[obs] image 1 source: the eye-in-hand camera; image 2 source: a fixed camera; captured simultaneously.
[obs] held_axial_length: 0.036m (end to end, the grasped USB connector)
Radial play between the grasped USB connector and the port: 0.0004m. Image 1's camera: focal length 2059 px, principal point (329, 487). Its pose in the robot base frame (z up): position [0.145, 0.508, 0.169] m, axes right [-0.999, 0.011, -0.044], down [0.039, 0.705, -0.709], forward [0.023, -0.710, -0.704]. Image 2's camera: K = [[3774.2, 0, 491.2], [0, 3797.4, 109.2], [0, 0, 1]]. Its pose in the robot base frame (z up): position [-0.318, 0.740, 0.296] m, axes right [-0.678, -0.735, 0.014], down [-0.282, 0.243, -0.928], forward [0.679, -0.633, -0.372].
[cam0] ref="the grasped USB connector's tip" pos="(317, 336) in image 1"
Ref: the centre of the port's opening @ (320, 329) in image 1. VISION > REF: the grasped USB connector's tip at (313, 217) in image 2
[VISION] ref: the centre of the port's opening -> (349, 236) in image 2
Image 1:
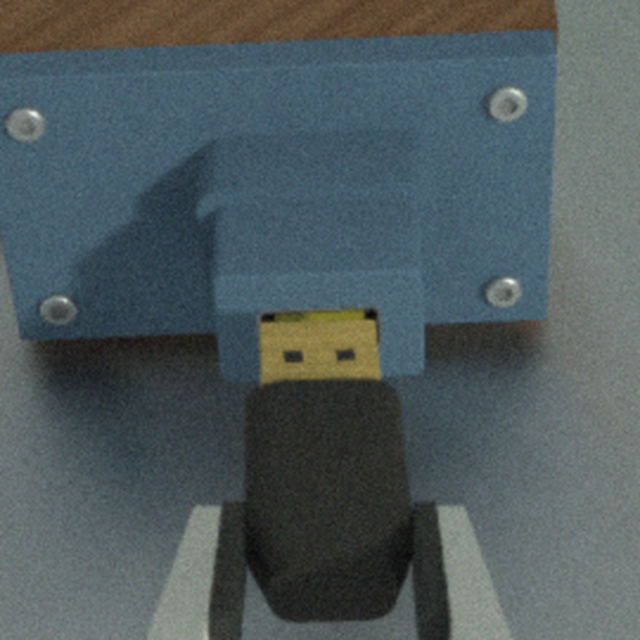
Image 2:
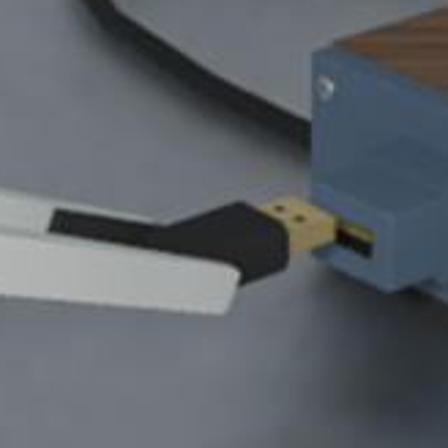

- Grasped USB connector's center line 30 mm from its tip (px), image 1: (329, 543)
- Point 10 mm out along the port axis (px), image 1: (320, 390)
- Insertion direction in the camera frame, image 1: [-0.01, -0.70, 0.71]
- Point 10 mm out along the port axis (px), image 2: (306, 251)
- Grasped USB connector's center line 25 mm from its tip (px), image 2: (205, 255)
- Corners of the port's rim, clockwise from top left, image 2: (325, 212), (372, 233), (372, 260), (326, 238)
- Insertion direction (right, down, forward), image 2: [0.73, -0.24, 0.63]
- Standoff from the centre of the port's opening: 8.3 mm
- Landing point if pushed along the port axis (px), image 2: (348, 205)
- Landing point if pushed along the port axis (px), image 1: (316, 285)
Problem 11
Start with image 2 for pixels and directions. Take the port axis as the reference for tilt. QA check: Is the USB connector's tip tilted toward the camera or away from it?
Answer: The tip is tilted 2° away from the camera.
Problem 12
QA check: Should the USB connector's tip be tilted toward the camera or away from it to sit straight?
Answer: The tip should be tilted 2° toward the camera.
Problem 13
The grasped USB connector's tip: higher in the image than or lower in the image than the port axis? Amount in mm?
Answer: Higher, 5.3 mm
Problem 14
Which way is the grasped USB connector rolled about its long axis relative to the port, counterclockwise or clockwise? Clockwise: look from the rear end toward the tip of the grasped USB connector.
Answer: Clockwise
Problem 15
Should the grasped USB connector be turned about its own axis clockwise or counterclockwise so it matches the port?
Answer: Counterclockwise
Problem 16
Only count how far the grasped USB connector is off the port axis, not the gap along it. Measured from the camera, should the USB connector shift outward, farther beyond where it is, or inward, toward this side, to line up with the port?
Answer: Outward
